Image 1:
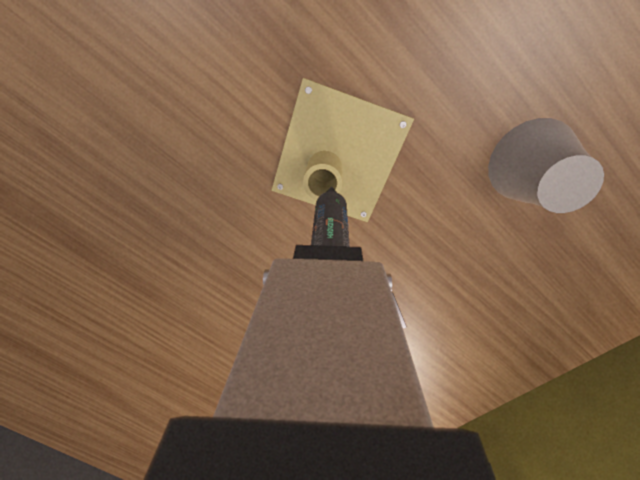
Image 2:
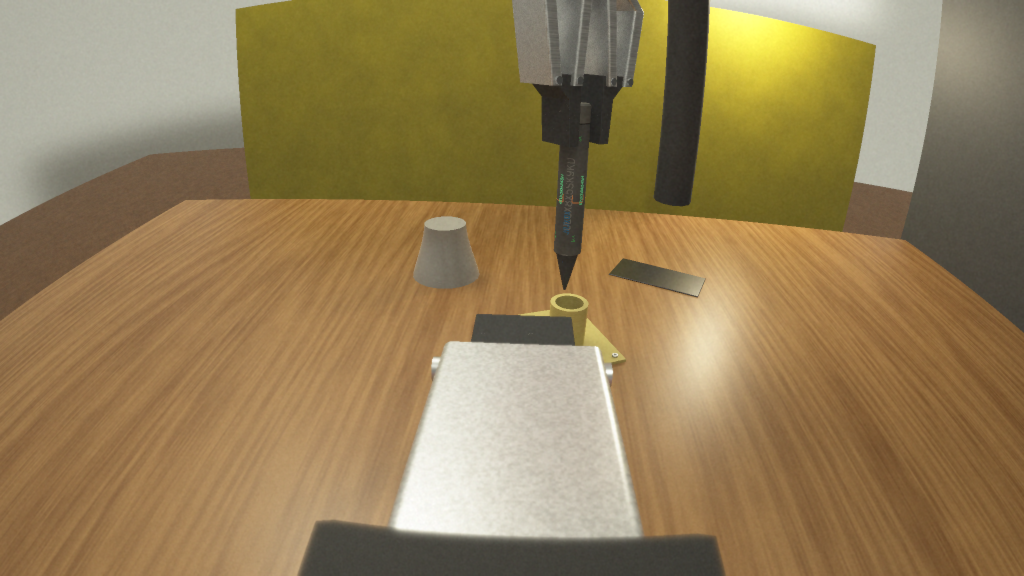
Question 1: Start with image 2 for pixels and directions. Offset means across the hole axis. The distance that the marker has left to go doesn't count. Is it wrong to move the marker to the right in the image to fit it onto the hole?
No

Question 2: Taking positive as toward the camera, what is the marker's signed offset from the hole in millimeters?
-4.4 mm

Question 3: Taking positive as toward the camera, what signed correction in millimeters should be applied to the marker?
+4.4 mm

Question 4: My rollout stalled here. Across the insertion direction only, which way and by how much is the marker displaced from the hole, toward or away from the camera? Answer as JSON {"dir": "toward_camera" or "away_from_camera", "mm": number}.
{"dir": "away_from_camera", "mm": 4.4}
